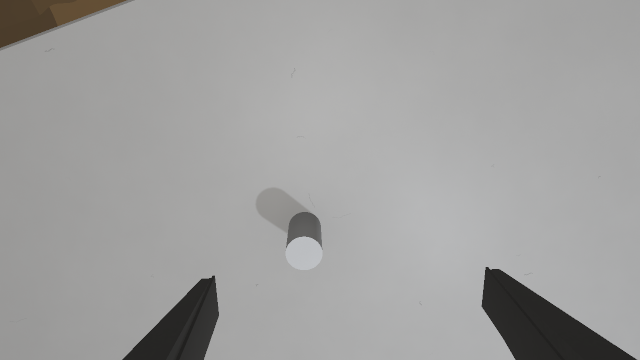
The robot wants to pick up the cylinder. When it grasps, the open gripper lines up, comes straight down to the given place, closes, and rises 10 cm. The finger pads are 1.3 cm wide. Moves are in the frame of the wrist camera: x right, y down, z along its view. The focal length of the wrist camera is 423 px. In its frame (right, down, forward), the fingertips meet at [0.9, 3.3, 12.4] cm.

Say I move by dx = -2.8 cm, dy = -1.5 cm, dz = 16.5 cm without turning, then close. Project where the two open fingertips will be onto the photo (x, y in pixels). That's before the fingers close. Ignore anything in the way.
[234, 206] and [348, 203]

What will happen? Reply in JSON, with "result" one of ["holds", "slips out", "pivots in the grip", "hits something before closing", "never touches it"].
{"result": "never touches it"}

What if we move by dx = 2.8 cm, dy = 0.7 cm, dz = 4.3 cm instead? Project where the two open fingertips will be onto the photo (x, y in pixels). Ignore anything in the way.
[314, 283] and [511, 277]

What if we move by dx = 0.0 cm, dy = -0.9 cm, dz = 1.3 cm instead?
[227, 257] and [468, 249]

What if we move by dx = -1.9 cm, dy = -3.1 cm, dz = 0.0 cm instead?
[152, 188] and [418, 181]

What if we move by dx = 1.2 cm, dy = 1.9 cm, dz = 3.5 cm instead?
[273, 320] and [480, 313]

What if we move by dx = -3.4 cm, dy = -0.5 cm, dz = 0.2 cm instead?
[104, 276] and [366, 268]

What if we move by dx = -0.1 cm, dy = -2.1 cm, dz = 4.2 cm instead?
[239, 213] and [439, 207]

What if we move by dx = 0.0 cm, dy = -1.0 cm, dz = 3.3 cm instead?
[238, 244] and [448, 237]
